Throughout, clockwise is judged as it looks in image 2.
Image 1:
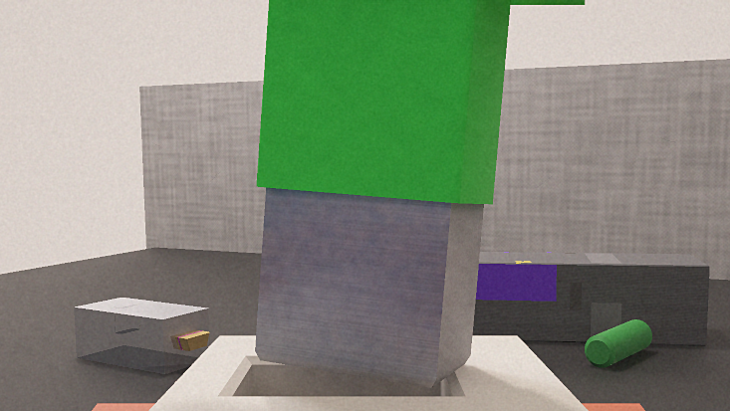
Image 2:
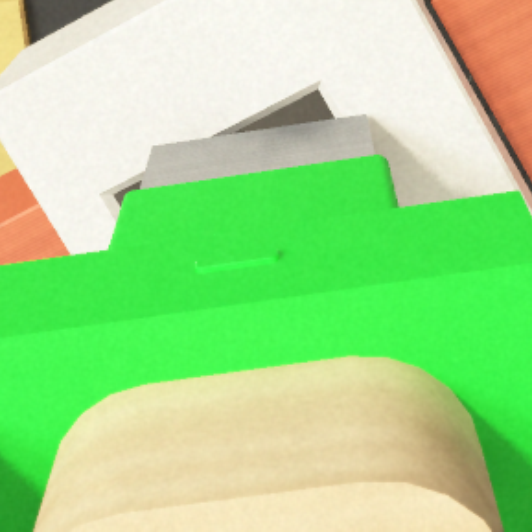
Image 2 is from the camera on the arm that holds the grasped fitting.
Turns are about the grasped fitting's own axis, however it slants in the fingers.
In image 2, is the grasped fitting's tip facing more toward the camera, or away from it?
Away

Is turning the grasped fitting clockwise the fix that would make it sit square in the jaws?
Yes

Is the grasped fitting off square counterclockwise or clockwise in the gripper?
Counterclockwise
